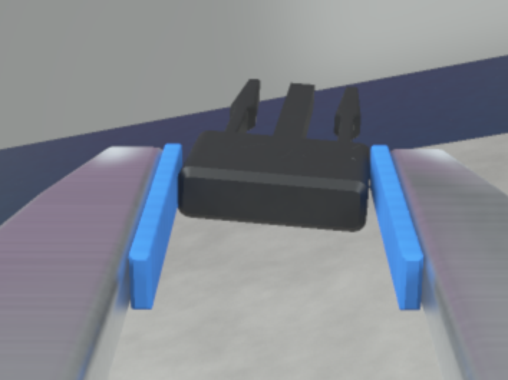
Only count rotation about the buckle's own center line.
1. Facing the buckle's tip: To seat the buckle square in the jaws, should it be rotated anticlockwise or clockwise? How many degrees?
2° clockwise
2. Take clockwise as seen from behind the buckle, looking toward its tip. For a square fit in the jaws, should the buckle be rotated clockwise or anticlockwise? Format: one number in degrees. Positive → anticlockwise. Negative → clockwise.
2
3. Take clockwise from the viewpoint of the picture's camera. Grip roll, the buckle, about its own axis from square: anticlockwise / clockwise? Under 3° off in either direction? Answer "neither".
neither
